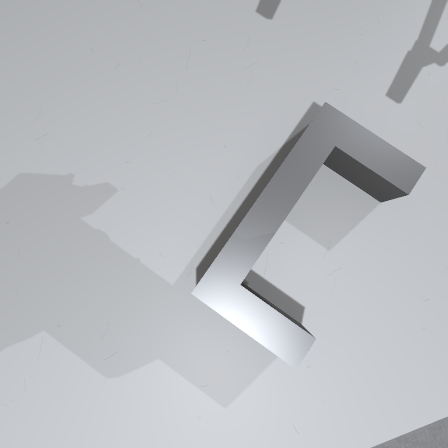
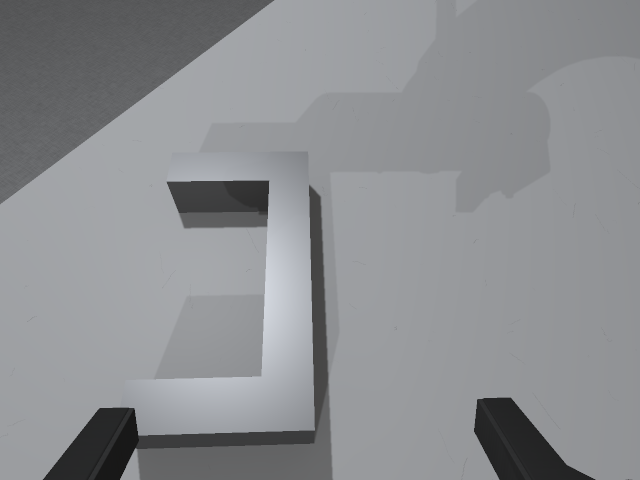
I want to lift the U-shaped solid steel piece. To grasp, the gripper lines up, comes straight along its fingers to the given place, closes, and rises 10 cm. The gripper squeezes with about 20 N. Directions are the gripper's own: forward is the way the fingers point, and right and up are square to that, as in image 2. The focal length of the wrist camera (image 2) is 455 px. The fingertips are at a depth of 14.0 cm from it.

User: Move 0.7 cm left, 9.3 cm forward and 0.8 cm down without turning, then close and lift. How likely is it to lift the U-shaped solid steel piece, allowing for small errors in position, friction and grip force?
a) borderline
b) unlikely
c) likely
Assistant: a
